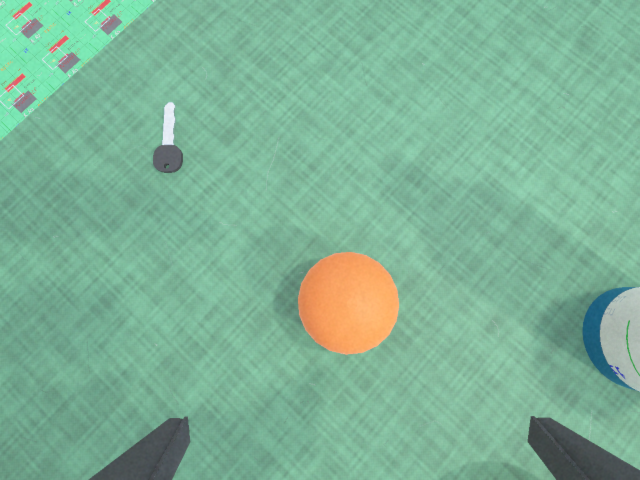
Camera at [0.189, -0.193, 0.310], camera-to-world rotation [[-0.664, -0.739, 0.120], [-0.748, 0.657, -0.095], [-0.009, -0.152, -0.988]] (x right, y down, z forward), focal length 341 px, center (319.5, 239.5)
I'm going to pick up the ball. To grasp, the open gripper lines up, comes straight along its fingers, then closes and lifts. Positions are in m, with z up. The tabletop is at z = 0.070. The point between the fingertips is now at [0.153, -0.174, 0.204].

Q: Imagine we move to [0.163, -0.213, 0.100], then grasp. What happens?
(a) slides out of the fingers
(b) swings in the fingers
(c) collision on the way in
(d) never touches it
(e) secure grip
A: e
